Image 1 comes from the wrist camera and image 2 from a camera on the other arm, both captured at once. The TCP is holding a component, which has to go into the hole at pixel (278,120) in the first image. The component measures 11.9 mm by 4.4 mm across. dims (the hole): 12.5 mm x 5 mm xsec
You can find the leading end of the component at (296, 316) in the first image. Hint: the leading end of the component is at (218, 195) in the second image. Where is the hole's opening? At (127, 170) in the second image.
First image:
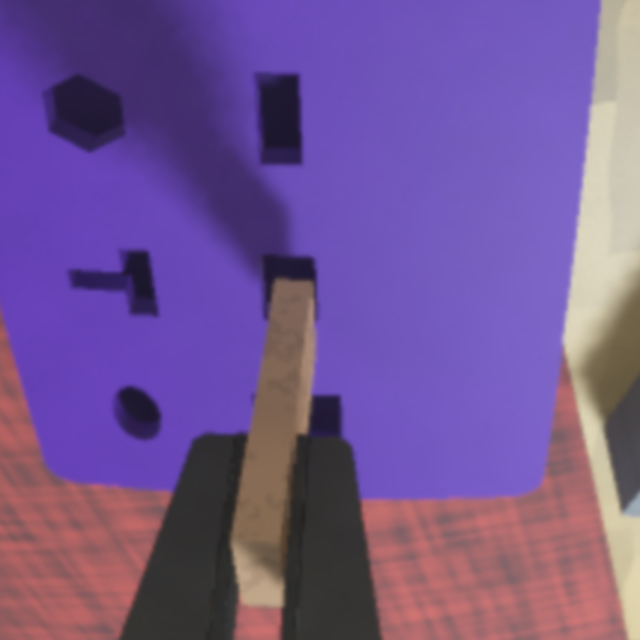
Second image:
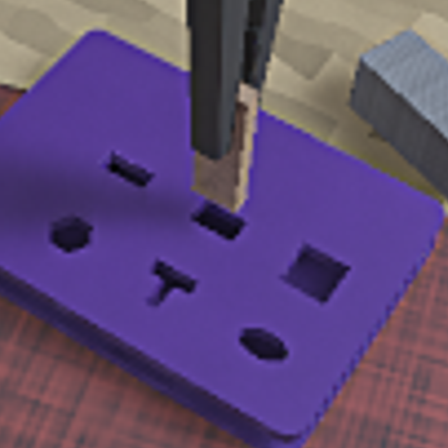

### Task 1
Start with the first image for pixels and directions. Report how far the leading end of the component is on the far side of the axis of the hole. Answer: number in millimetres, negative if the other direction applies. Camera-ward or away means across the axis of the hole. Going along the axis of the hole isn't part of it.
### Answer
24
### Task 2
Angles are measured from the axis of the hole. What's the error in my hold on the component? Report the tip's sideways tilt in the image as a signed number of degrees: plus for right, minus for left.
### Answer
2°
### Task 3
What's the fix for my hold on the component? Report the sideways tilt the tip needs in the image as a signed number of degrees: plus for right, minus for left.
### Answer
-2°
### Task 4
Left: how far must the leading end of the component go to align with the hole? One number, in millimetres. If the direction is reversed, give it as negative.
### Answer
5
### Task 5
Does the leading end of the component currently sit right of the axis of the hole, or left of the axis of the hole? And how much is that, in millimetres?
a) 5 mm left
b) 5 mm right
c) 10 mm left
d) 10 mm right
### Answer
b
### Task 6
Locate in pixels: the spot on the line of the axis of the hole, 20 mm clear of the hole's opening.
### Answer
(261, 226)
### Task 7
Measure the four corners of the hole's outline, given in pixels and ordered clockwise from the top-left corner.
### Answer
(254, 73), (298, 73), (302, 165), (260, 164)
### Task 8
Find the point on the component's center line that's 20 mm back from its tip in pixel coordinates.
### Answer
(278, 438)
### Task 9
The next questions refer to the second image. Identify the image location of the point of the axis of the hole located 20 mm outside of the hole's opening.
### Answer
(129, 115)
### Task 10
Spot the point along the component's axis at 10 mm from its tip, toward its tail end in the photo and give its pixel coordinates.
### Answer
(220, 169)
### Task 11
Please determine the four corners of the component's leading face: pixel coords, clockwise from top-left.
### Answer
(201, 177), (245, 200), (235, 213), (191, 189)
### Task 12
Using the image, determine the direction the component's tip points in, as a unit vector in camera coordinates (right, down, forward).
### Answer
[0.00, 0.58, 0.81]
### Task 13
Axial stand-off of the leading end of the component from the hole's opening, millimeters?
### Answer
7 mm
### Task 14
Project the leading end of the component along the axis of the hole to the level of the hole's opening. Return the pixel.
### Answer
(215, 213)
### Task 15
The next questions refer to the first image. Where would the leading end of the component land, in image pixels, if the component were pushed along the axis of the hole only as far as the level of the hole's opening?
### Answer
(299, 280)
